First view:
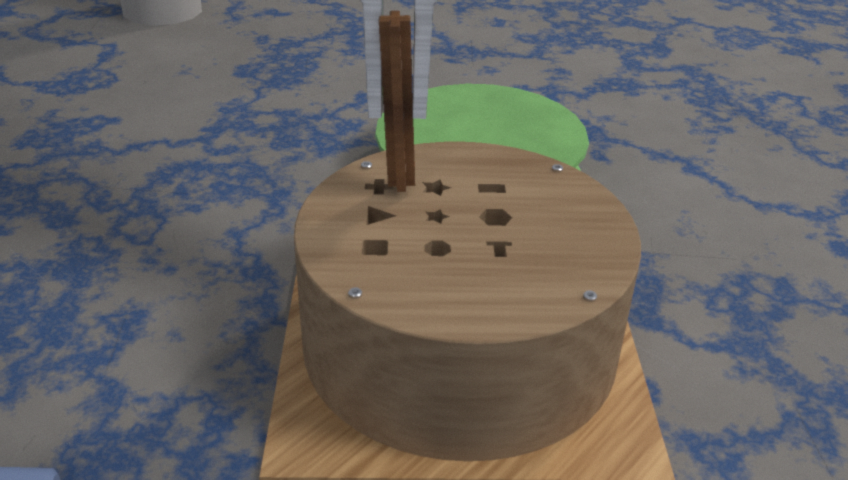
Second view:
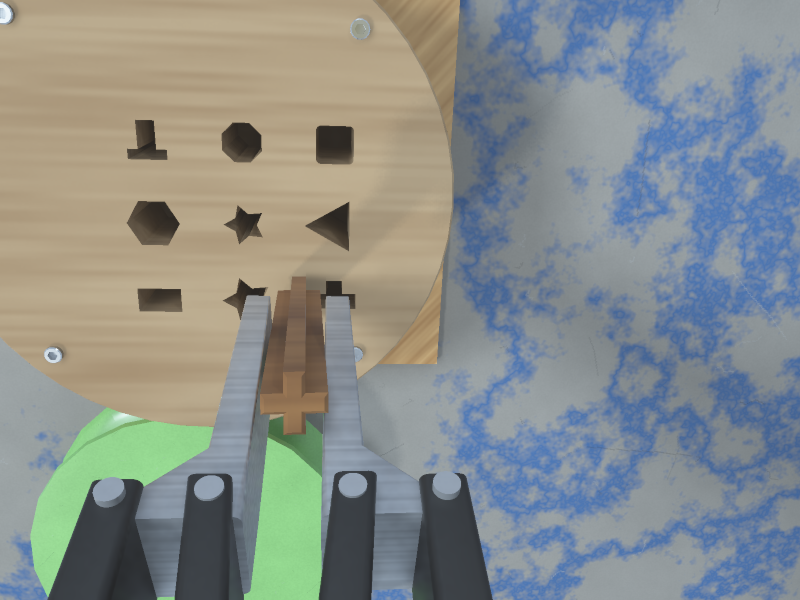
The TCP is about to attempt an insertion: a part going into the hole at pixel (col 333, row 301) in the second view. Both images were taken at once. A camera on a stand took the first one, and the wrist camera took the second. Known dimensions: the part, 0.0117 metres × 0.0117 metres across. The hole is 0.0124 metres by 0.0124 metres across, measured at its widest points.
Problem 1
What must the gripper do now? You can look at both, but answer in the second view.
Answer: Tilt the part's rear end 6 degrees away from the camera, pivoting on its tip. Shift the part 9.9 mm right and 1.8 mm away from the camera. Then guide it straight in.
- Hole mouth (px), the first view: (379, 186)
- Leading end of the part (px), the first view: (401, 184)
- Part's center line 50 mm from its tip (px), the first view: (397, 83)
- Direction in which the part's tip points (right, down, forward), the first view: [0.02, 0.74, 0.67]
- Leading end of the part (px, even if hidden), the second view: (299, 296)
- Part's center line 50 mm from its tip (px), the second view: (296, 352)
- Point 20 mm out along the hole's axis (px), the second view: (333, 328)
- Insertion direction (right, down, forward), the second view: [-0.09, -0.35, 0.93]
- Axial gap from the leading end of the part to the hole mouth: 2.8 mm
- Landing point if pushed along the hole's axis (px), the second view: (299, 292)
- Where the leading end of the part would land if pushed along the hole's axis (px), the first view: (401, 190)
